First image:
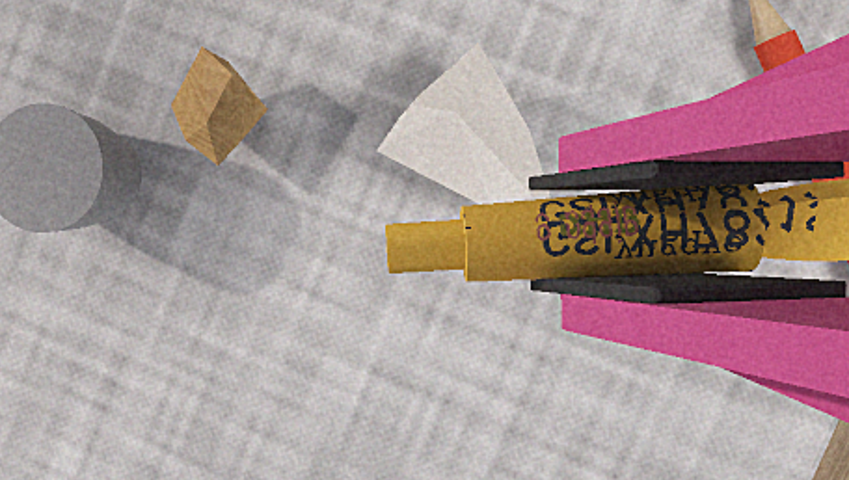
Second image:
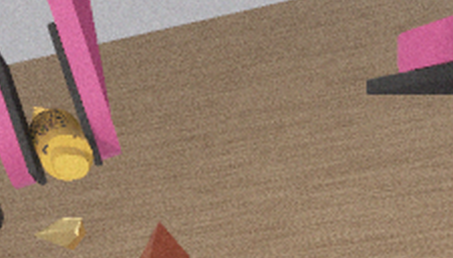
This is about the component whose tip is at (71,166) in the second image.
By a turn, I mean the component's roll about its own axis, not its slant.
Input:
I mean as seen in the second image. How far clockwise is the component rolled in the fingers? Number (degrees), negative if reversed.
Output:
27

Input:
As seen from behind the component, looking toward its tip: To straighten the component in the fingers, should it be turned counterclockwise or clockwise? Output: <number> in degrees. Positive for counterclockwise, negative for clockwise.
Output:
-27
